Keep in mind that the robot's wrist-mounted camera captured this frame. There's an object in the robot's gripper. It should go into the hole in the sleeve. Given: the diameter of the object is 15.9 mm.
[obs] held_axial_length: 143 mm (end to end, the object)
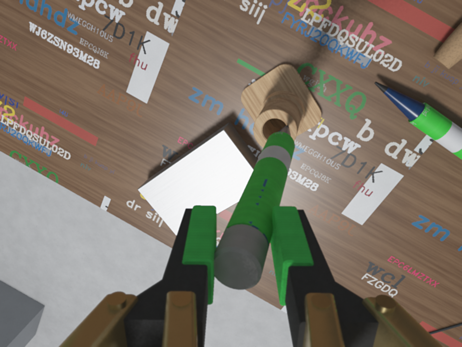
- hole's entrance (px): (274,130)
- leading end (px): (287,126)
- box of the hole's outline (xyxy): [262, 118, 287, 142]
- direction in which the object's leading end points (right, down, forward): [0.24, -0.41, 0.88]
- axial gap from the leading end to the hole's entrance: 1.0 mm
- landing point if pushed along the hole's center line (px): (287,125)
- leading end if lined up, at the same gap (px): (274,131)
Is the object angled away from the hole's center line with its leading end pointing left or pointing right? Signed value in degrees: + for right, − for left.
0
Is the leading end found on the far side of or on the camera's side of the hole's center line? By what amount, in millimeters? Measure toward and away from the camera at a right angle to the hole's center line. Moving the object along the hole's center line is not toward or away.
6.2 mm to the camera's side
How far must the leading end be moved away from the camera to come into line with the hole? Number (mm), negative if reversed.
+6.2
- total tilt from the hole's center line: 0°
